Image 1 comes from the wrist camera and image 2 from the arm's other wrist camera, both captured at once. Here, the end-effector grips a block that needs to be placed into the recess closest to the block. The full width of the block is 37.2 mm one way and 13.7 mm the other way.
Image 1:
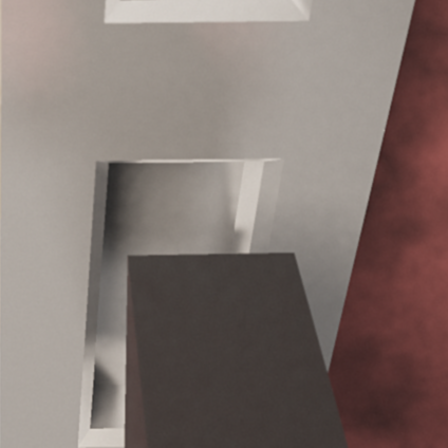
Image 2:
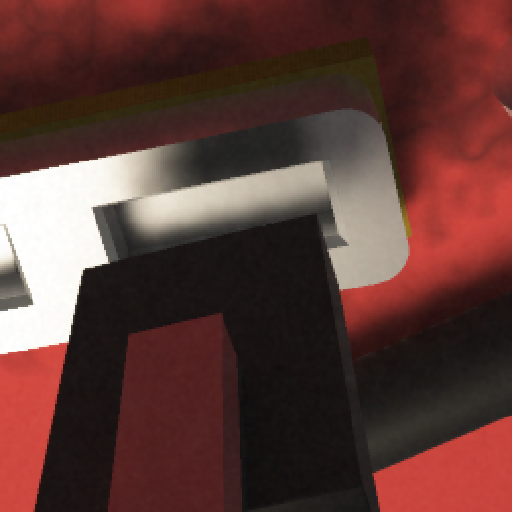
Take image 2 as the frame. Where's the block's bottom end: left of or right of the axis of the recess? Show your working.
Leading end at [210, 275], recess at [220, 226]
Gap along the axis ≈ 11.7 mm
Pushed straight in, it lands at [211, 223]
Its miss has a component of 9.1 px left
Scale that way ≈ 5.93 px/mm
Offset = 9.1 / 5.93 = 1.5 mm
Final answer: left
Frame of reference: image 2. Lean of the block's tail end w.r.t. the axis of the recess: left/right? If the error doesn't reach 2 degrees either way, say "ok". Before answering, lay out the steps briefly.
Leading end at [210, 275]
10 mm back along its center line: [210, 329]
If it were straight, that would be at [209, 326]
The difference has a component of 0.8 px right
At about 6.98 px/mm, that's 0.8 / 6.98 = 0.1 mm
Its tail end leans asin(0.1 / 10) = 1° that way, so its leading end points left
Final answer: ok
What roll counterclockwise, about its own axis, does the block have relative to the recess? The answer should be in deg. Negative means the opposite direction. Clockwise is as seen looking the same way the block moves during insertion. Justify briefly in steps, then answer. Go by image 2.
Across its leading end, its midline runs from [96, 301] to [327, 247]
Matched to the recess, that would run from [95, 297] to [328, 252]
So it's rolled about 3° counterclockwise
Final answer: +3
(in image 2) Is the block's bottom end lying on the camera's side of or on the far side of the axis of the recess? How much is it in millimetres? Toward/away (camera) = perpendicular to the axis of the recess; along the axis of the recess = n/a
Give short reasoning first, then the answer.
Image 2: leading end at [210, 275], recess at [220, 226]
Image 1: leading end at [199, 401], recess at [171, 316]
Let g be the gap along the axis, d the offset away from image 2's camera, and s the offset to the right in image 2
s ≈ -1.5 mm
In image 2 it looks 7.0 mm out along the axis: 0.63 g + 0.78 d + 0.01 s = 7.0
In image 1 it looks 7.8 mm out along the axis: 0.74 g - 0.3 d + 0.61 s = 7.8
Solving: g = 11.6 mm, d = -0.4 mm
Final answer: camera's side, 0.4 mm
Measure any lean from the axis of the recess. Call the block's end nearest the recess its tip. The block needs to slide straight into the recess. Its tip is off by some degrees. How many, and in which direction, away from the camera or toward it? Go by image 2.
2 degrees, toward the camera.
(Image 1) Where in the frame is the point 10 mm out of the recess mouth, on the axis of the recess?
[186, 396]
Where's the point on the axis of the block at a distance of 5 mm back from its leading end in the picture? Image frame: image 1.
[206, 446]
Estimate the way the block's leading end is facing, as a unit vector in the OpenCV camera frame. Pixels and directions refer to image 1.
[0.04, -0.55, 0.83]
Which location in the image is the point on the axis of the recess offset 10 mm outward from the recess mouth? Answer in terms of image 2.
[220, 269]
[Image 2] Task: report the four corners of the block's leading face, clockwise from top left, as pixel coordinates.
[82, 268], [316, 212], [337, 282], [110, 334]
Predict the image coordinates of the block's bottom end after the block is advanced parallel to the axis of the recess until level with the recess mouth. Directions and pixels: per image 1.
[180, 307]
